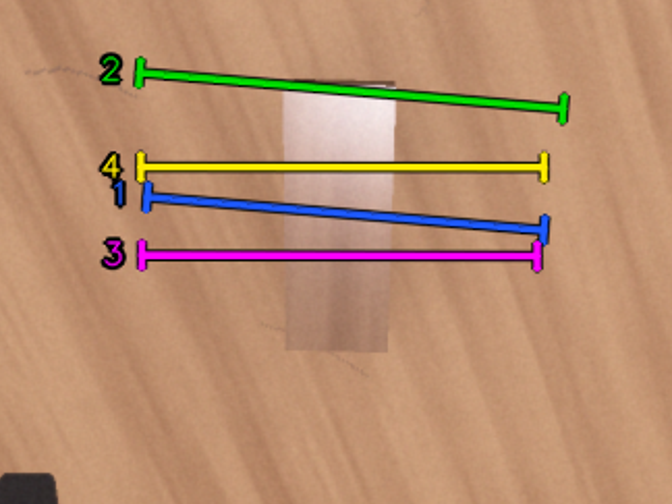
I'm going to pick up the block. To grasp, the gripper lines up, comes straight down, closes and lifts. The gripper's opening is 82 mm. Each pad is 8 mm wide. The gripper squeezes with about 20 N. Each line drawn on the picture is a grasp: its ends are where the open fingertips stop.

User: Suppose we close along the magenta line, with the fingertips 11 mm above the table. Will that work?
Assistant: Yes
